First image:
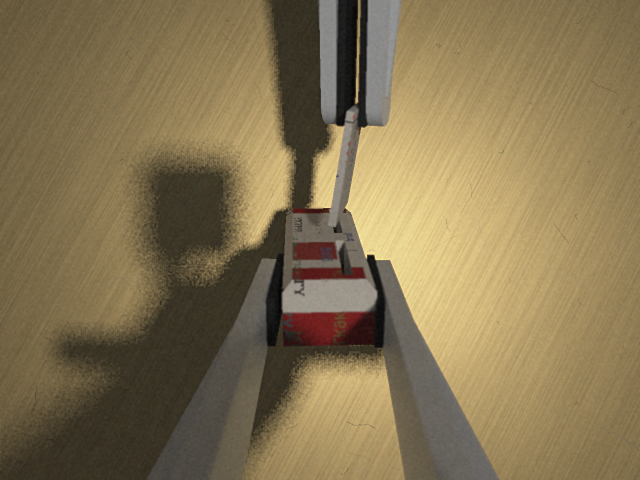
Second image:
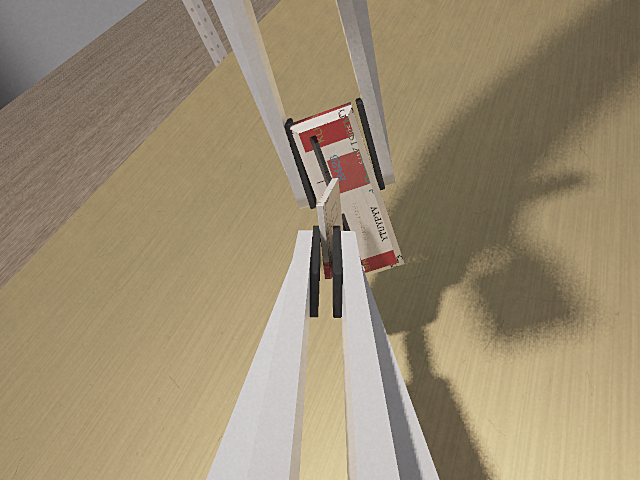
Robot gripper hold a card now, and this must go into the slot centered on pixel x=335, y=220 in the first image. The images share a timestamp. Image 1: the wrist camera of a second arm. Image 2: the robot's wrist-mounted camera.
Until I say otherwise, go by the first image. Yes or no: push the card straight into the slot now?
No. Tilt the card's rear end 8 degrees to the left, pivoting on its leading end. Twist it 14 degrees anticlockwise, as seen from its rear end. Move the card 0.09 cm to the left and 1.61 cm further from the camera. Then guide it straight in.

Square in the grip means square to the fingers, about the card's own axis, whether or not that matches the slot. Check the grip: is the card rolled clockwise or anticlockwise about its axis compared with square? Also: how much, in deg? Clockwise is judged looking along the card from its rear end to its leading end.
anticlockwise, 7 degrees
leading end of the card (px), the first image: [338, 213]
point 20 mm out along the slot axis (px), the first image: [336, 161]
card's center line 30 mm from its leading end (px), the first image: [355, 113]
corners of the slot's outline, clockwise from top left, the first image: [329, 209], [336, 209], [342, 233], [334, 233]
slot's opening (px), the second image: [351, 243]
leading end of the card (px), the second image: [338, 210]
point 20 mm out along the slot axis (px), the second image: [353, 264]
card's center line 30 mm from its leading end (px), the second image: [325, 240]
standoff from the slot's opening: 0.76 cm
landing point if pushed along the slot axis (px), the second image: [338, 204]
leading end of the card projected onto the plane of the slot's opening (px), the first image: [338, 237]
